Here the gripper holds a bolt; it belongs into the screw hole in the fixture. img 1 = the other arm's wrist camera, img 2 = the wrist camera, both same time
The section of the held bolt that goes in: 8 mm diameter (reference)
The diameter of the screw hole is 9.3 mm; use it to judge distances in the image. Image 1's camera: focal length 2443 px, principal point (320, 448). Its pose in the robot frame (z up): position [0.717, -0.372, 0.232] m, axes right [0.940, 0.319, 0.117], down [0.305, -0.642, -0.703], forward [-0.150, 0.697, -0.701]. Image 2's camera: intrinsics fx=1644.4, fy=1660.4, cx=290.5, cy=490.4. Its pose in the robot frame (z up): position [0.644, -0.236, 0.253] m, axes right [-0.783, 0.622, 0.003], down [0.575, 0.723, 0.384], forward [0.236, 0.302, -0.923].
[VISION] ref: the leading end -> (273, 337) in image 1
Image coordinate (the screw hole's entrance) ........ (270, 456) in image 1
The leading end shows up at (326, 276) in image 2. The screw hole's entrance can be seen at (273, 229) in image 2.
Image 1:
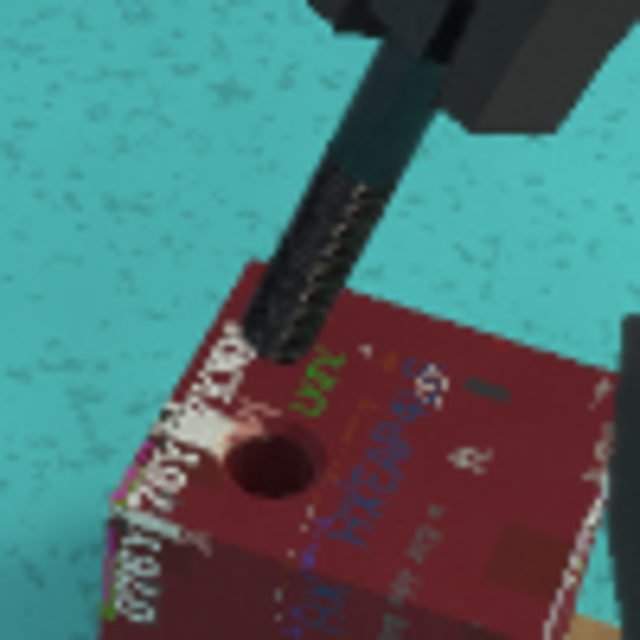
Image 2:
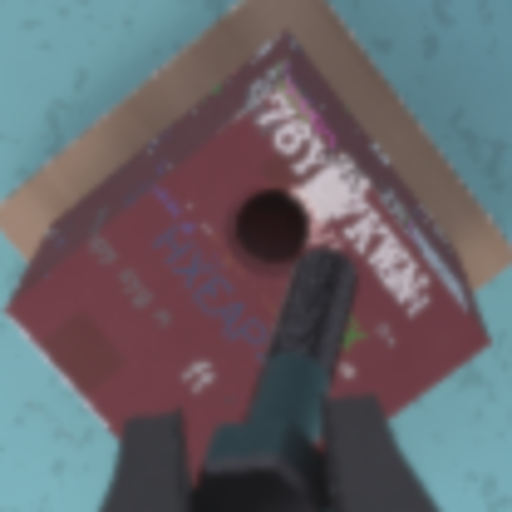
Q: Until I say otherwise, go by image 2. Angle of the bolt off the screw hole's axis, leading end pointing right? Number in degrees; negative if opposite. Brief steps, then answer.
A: Leading end at (326, 276)
30 mm back along its center line: (286, 409)
If it were straight, that would be at (332, 355)
The difference has a component of 46.3 px left
At about 9.87 px/mm, that's 46.3 / 9.87 = 4.7 mm
Its rear end leans asin(4.7 / 30) = 9° that way, so its leading end points right
Answer: 9
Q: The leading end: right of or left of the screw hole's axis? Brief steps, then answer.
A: Leading end at (326, 276), screw hole at (273, 229)
Gap along the axis ≈ 10.2 mm
Pushed straight in, it lands at (324, 253)
Its miss has a component of 50.9 px right
Scale that way ≈ 8.16 px/mm
Offset = 50.9 / 8.16 = 6.2 mm
Answer: right
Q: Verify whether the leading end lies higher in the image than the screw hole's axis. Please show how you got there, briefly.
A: Leading end at (326, 276), screw hole at (273, 229)
Gap along the axis ≈ 10.2 mm
Pushed straight in, it lands at (324, 253)
Its miss has a component of 24.4 px down in the image
Scale that way ≈ 8.08 px/mm
Offset = 24.4 / 8.08 = 3.0 mm
Answer: no
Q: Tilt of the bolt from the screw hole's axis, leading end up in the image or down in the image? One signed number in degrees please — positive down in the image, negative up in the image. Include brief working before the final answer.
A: Leading end at (326, 276)
30 mm back along its center line: (286, 409)
If it were straight, that would be at (332, 355)
The difference has a component of 56.4 px down in the image
At about 9.45 px/mm, that's 56.4 / 9.45 = 6.0 mm
Its rear end leans asin(6.0 / 30) = 12° that way, so its leading end points up in the image
Answer: -12
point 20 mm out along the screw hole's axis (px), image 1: (291, 311)
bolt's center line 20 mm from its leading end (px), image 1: (346, 197)
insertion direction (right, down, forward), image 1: [-0.12, 0.70, 0.70]
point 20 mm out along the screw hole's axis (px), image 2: (272, 272)
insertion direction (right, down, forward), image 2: [0.00, -0.38, 0.92]
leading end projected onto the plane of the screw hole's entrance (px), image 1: (263, 409)
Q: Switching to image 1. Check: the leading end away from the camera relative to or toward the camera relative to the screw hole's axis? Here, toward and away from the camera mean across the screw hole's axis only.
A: away
